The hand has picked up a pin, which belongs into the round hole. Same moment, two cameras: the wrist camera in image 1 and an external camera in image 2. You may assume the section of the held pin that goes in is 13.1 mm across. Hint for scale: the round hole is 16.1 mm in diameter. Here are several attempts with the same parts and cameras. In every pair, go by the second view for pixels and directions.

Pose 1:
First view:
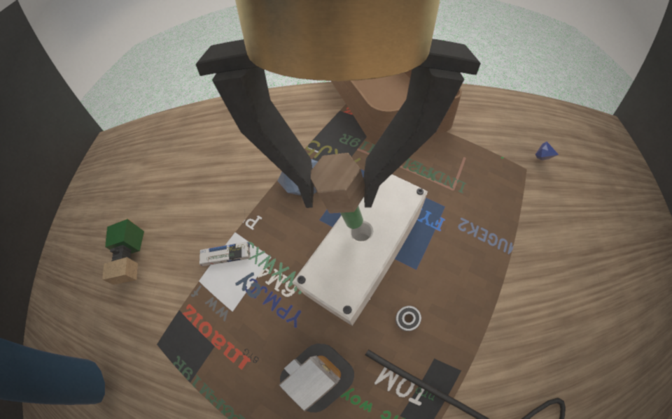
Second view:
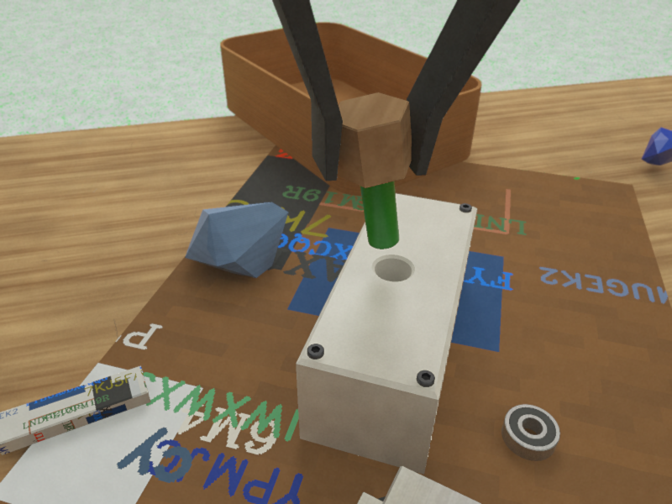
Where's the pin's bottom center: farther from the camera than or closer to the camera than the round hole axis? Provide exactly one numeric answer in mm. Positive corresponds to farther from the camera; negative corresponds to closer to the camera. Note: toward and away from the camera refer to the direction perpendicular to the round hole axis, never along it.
-1

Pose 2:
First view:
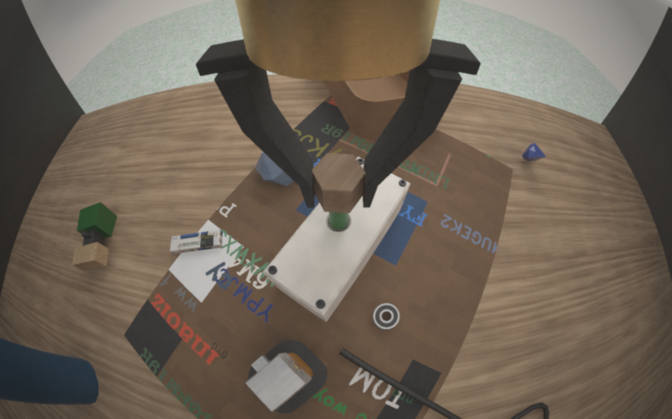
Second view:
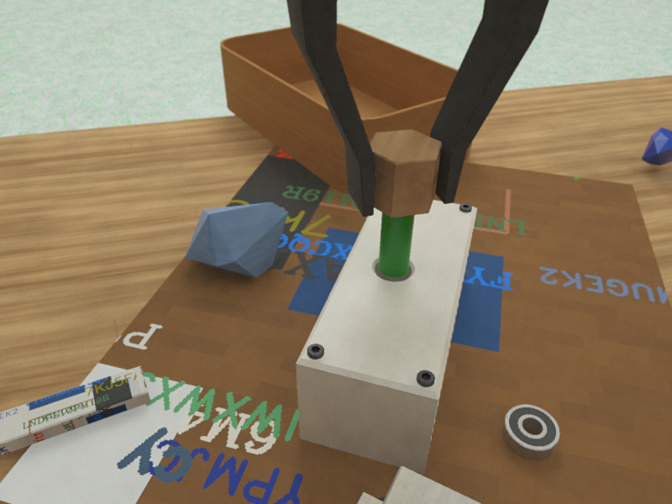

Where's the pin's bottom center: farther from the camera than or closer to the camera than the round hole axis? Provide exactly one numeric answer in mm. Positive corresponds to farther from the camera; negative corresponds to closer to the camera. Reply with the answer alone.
0

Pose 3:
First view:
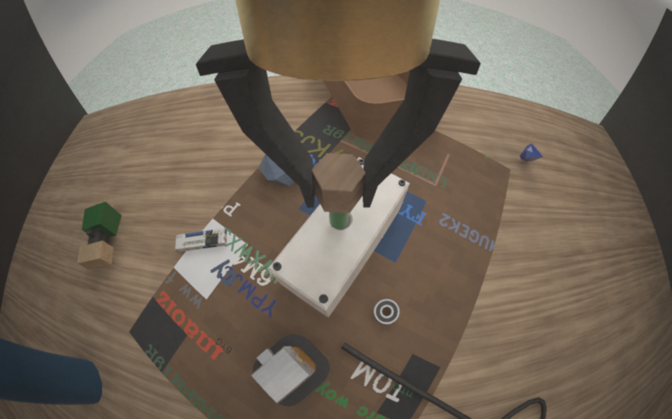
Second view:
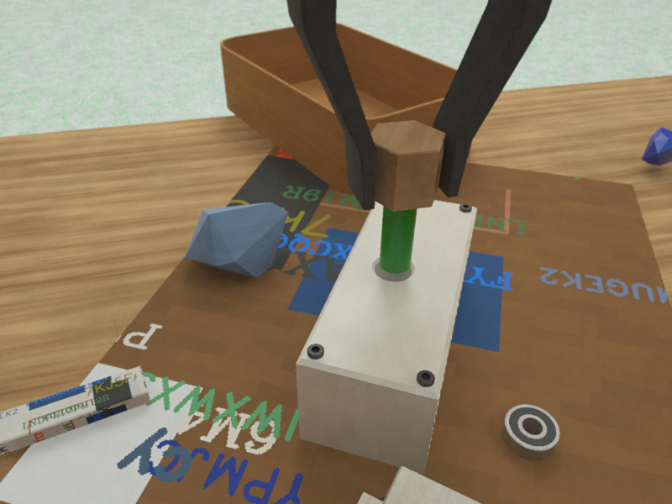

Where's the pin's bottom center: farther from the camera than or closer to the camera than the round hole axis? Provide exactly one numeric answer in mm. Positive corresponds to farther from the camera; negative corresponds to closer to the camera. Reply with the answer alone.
-5

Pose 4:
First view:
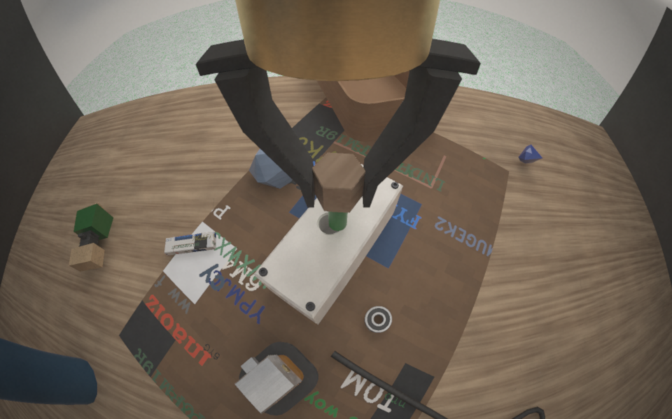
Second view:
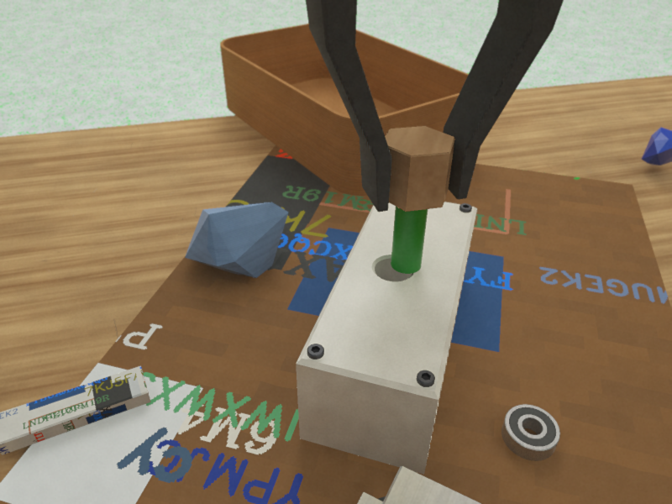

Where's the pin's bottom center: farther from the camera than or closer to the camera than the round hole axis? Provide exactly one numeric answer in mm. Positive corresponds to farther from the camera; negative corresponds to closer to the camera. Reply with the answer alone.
3

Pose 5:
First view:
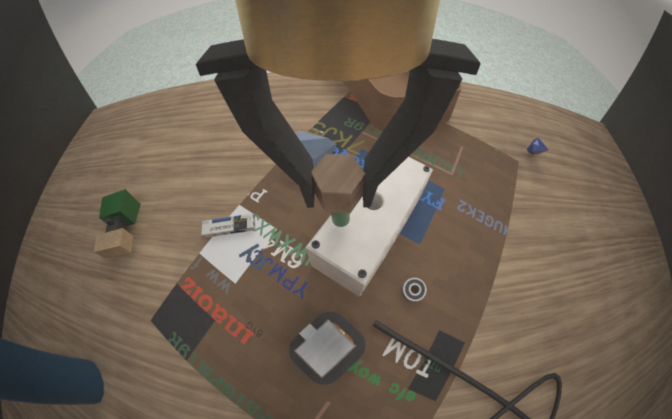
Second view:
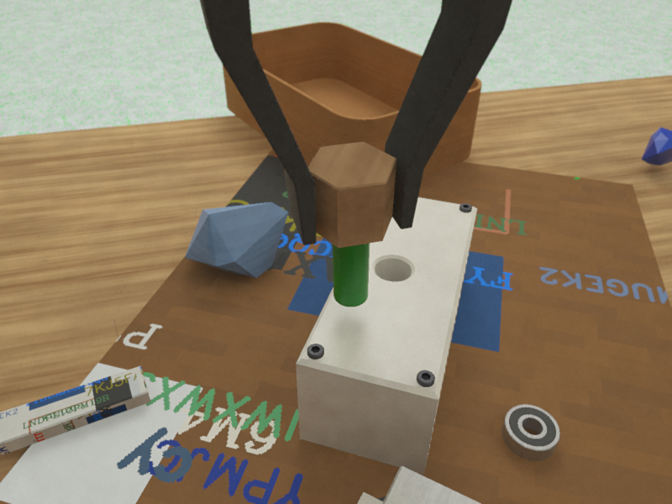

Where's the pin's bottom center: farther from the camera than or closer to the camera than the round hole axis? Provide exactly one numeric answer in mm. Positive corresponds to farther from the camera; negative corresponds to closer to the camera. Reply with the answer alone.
-29
